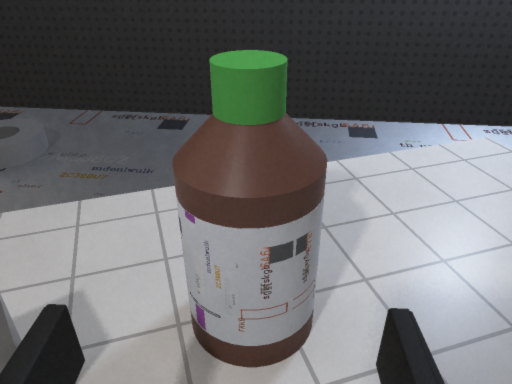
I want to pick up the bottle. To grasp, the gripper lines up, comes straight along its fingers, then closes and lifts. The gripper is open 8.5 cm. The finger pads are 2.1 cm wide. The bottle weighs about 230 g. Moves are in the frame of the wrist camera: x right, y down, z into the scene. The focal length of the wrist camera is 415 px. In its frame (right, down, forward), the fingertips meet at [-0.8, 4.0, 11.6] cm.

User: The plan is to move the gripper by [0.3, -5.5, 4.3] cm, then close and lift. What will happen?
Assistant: It's held firmly, and lifts cleanly.

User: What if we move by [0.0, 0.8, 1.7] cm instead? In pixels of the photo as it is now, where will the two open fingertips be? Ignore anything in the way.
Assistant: [99, 340] and [365, 344]

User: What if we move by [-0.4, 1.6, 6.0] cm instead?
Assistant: [129, 321] and [329, 324]

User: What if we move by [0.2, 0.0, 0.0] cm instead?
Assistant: [85, 333] and [389, 337]

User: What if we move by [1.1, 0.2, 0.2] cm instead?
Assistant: [119, 339] and [419, 343]
